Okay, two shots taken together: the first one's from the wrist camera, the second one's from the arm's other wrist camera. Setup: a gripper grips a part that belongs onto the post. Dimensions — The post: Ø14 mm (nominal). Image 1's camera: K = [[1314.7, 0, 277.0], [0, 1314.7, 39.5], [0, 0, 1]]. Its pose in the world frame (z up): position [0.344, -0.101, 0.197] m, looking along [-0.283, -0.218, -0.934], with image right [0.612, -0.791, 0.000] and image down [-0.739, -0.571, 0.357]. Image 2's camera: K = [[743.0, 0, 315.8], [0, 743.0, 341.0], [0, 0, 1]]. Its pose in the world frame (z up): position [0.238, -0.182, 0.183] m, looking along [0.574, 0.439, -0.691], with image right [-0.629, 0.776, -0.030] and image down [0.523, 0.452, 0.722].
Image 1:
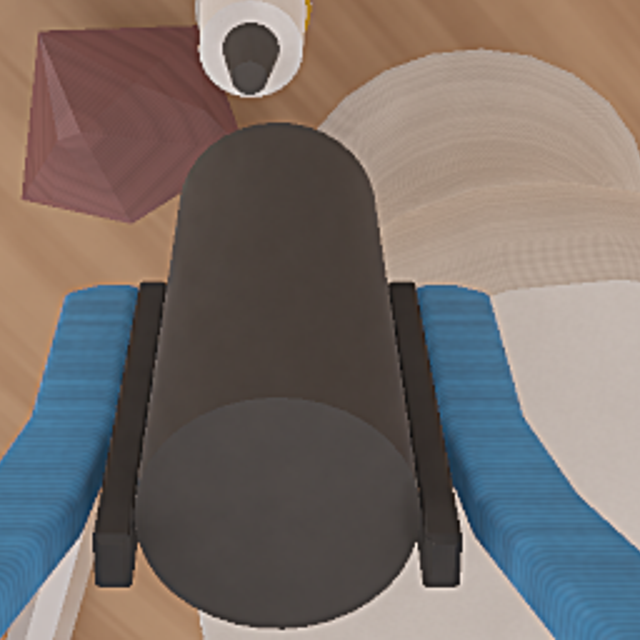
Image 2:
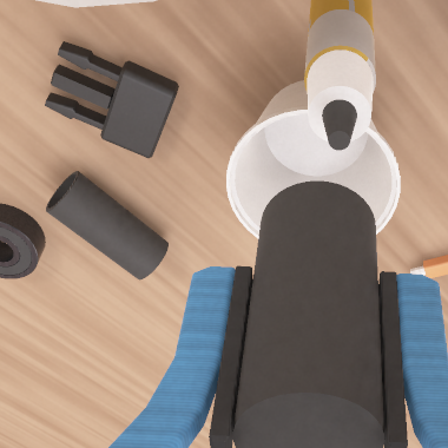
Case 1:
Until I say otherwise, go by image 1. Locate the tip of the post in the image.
(249, 78)

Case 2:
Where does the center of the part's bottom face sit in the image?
(277, 210)

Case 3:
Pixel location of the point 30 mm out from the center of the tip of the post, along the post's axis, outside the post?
(243, 201)

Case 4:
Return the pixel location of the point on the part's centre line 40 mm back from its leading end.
(277, 497)

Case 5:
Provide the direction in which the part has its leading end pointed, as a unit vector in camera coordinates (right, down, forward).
[0.00, -0.35, 0.94]

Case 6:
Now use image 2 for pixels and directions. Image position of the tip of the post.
(339, 140)

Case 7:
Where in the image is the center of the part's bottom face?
(318, 228)

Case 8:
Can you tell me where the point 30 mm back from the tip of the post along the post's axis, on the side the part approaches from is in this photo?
(337, 240)

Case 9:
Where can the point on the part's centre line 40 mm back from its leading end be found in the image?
(309, 428)

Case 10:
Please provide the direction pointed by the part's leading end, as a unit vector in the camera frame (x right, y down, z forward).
[0.03, -0.73, 0.69]

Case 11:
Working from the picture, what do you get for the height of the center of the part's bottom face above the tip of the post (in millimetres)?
29.0 mm

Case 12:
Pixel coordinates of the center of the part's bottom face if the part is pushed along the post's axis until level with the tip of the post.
(322, 133)

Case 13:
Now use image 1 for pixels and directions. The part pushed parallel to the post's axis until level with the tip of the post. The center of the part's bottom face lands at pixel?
(277, 90)

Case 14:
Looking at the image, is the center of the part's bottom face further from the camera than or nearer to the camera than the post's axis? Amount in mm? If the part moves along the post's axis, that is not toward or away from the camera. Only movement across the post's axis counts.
further, 1.4 mm

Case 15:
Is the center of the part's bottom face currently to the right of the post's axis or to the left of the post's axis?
right
